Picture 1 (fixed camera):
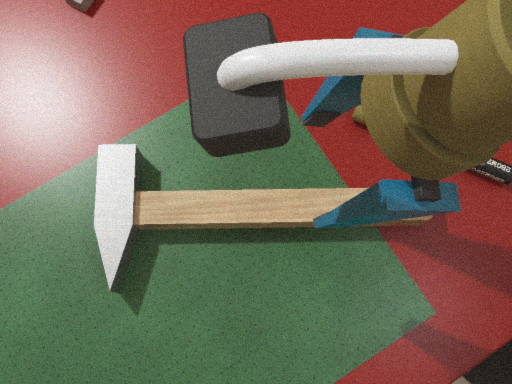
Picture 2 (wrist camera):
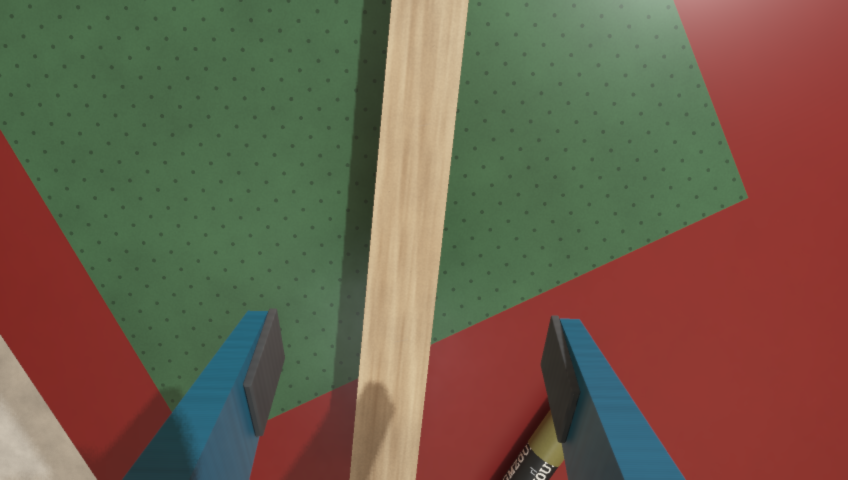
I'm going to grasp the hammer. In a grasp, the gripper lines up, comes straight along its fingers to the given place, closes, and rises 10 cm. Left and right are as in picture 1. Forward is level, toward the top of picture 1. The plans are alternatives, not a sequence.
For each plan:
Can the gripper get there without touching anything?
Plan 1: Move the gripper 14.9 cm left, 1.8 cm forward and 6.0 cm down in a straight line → Yes
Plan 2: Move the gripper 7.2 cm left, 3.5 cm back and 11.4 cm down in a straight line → No
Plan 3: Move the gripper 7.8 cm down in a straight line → Yes
